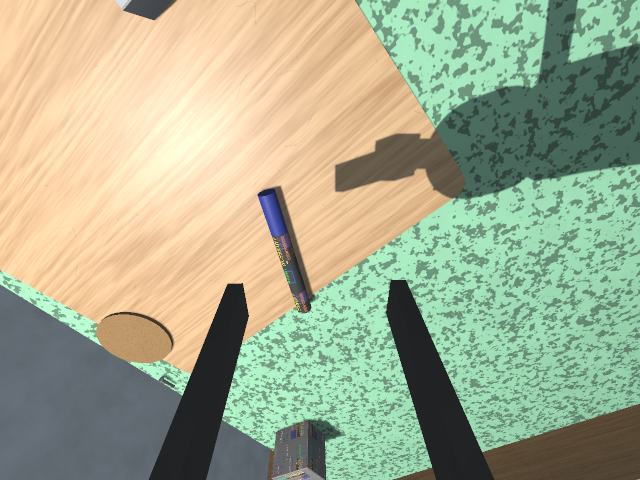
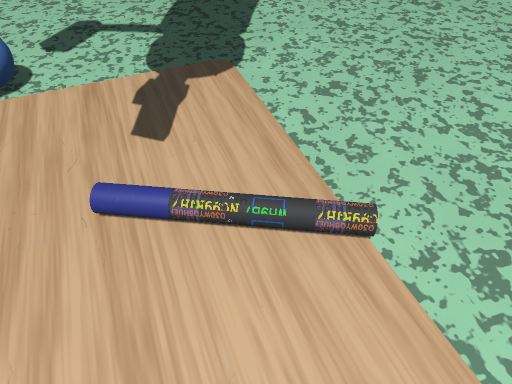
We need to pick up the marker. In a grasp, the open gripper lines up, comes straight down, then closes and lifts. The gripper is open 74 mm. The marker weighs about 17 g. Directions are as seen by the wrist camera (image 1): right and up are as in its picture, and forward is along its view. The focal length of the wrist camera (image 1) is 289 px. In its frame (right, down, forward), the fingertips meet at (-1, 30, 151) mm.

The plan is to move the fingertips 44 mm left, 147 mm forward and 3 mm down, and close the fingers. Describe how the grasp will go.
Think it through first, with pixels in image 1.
Open fingertips: (240, 273) and (311, 271)
Their height above the table: 6 mm
Way in: clear.
The fingers overlap it by 10 mm from their tips.
Width at the pads: 16 mm
Once gripped, the pads press on it head-on.
Weight: about 17 g
Center of mass: (287, 257), 20 mm horizontally from the middle of where it's gripped
The pads can hold that.
Answer: It's held firmly, and lifts cleanly.

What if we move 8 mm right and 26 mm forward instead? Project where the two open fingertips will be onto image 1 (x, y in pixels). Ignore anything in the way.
(270, 290) and (391, 288)

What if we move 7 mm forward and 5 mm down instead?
(249, 306) and (384, 303)

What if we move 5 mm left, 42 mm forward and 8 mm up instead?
(254, 274) and (365, 272)

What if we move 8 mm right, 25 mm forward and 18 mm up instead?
(269, 260) and (390, 258)
